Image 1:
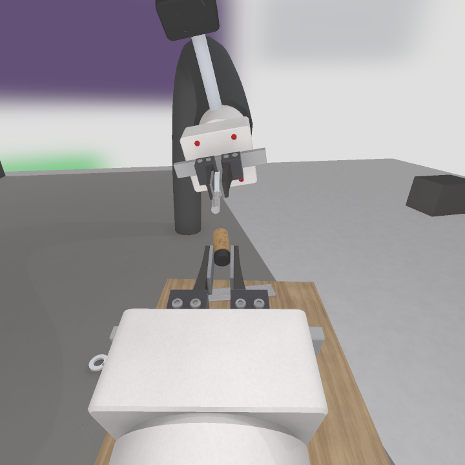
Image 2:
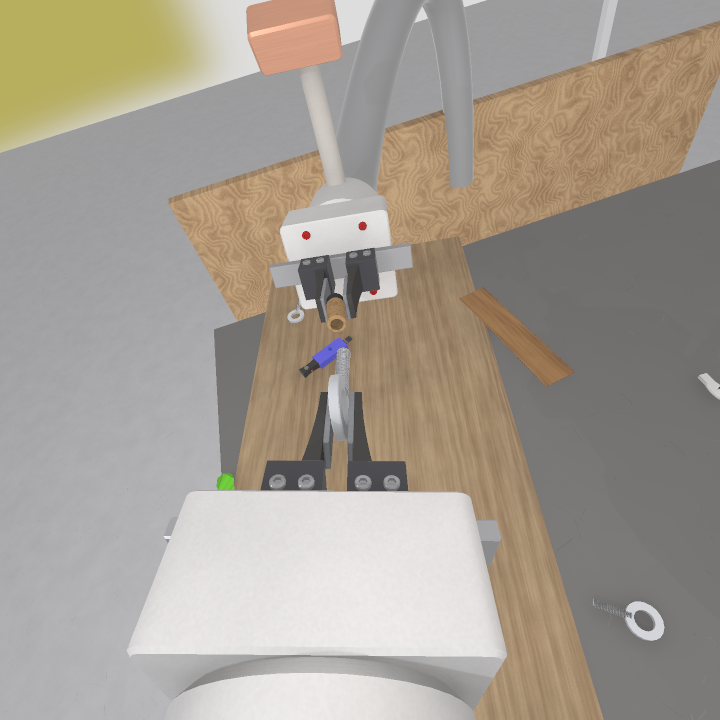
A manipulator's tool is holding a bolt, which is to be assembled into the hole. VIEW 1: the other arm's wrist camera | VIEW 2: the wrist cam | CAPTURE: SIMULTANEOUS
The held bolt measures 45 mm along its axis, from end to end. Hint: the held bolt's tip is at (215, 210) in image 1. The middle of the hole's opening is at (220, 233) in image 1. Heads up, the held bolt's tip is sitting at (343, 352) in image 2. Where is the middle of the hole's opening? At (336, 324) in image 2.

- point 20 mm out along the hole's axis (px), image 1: (218, 215)
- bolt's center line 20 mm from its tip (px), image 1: (216, 195)
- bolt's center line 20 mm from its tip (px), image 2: (341, 383)
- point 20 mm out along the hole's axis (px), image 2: (338, 347)
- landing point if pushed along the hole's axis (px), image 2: (341, 322)
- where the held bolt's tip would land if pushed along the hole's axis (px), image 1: (216, 233)
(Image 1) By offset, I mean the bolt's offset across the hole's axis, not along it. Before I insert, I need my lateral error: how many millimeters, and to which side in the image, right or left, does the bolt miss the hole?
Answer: 2.2 mm, left
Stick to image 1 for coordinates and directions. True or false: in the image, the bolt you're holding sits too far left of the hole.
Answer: True
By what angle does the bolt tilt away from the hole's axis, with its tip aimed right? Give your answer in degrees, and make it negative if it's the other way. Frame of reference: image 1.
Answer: -5
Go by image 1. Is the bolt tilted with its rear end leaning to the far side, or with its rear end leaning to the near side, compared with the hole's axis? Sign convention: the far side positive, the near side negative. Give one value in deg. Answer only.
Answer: 1
